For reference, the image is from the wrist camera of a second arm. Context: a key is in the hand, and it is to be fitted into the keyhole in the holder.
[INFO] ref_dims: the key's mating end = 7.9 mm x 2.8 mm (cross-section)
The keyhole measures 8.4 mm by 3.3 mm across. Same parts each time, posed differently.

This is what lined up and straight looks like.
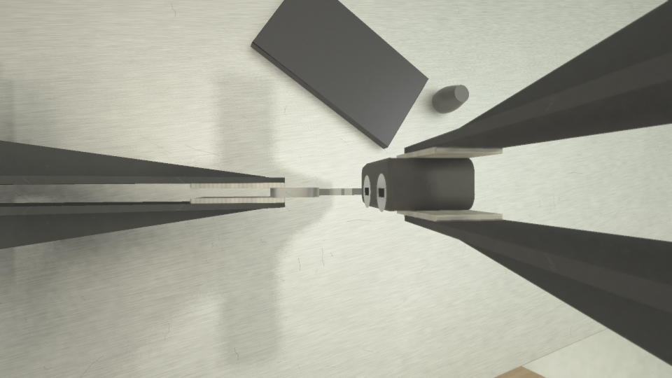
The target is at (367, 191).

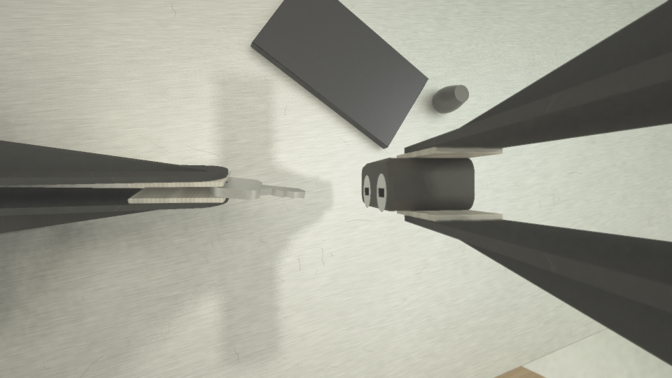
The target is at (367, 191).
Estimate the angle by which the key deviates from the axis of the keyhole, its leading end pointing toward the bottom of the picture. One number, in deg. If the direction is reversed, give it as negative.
6

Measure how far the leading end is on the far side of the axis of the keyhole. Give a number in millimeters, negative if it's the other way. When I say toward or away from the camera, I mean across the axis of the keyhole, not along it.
3

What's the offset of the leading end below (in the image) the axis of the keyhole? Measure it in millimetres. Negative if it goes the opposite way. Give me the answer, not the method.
1

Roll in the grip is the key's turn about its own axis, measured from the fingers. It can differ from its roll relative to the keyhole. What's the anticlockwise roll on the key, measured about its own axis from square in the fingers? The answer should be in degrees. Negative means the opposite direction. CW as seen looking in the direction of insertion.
0

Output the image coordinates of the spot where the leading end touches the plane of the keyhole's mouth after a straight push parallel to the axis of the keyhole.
(365, 193)

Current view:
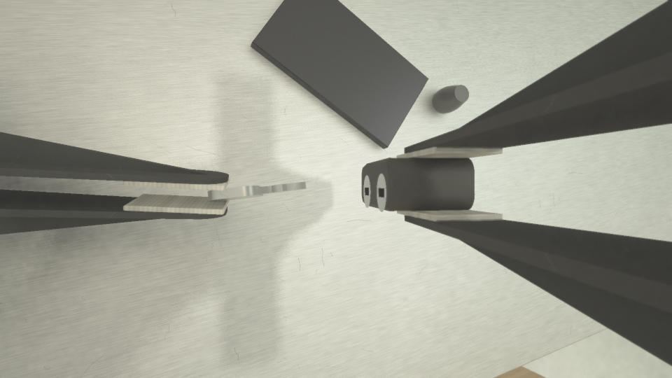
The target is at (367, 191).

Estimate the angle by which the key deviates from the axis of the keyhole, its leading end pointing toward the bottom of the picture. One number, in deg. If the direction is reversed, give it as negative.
-7

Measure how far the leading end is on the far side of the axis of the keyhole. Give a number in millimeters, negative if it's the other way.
-4

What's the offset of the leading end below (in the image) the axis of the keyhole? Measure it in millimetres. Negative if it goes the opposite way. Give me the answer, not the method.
-3

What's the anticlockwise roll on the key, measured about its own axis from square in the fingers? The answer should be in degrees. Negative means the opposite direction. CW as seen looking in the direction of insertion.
13

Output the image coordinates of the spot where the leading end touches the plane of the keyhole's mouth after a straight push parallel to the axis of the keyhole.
(369, 184)

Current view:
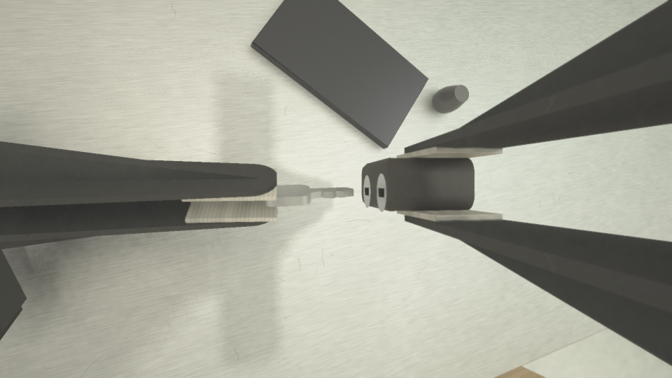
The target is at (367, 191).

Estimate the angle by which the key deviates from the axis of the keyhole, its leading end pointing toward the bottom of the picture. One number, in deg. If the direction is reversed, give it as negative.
-2

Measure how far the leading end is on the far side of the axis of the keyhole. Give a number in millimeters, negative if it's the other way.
1

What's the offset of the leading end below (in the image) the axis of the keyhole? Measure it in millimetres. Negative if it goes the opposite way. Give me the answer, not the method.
0

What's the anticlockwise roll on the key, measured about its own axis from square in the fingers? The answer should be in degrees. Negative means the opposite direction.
17

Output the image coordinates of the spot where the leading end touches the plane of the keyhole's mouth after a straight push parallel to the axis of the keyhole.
(366, 192)

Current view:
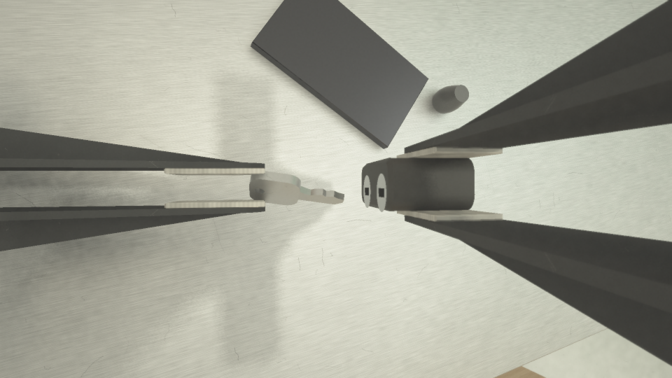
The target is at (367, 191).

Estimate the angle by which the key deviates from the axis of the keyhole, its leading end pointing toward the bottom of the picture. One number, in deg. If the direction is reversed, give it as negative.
8

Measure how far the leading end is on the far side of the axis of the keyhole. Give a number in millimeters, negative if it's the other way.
-4

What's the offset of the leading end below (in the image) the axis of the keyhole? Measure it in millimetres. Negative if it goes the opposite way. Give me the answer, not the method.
3

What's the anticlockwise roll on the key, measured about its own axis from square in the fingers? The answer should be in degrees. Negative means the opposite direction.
28

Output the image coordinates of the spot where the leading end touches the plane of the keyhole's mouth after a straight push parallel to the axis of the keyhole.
(369, 198)

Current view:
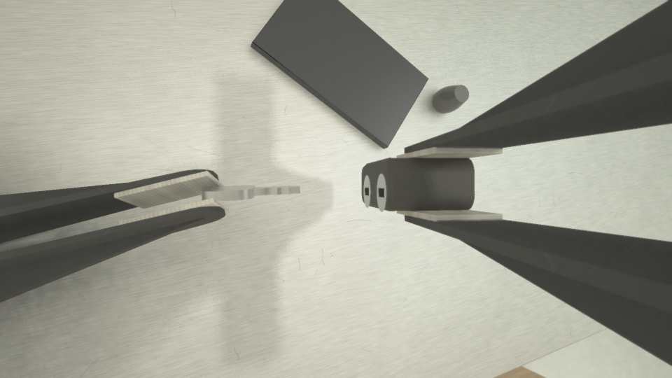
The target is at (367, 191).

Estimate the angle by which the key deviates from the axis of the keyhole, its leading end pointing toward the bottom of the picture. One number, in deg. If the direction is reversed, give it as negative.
-2

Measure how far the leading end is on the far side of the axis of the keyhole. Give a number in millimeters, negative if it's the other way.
-2

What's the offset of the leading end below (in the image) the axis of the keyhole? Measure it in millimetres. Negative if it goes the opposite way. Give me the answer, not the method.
-1

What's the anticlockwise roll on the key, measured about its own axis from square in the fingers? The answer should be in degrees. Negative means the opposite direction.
-21

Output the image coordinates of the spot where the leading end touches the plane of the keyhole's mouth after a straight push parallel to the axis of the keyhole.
(368, 188)

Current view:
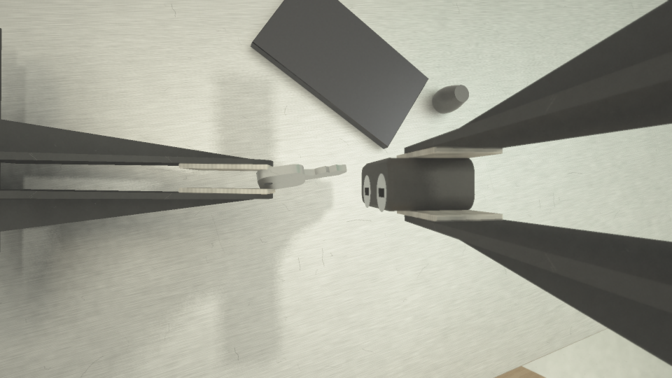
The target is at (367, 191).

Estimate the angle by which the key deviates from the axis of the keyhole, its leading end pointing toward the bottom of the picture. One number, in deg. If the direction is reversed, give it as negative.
-8

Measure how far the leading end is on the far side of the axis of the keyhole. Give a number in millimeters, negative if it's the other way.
5

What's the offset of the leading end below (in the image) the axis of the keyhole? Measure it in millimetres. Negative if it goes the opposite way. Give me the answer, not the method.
-10

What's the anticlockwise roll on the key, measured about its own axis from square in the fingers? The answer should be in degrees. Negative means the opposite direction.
16

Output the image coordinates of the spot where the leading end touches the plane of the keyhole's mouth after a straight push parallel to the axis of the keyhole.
(364, 168)

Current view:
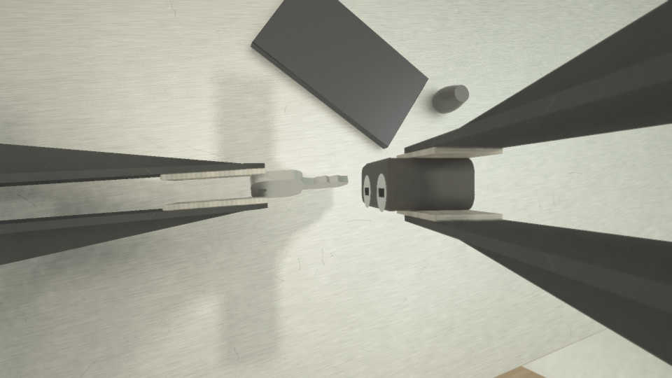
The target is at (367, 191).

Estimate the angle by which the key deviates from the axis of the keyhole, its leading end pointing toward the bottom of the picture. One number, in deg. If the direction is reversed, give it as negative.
-4

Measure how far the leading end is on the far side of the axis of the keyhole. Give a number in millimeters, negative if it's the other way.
-8

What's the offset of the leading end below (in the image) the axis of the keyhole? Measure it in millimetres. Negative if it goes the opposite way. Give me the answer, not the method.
-5

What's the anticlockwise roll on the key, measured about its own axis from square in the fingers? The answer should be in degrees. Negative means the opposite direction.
20

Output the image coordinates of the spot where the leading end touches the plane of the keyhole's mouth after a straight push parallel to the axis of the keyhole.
(371, 179)
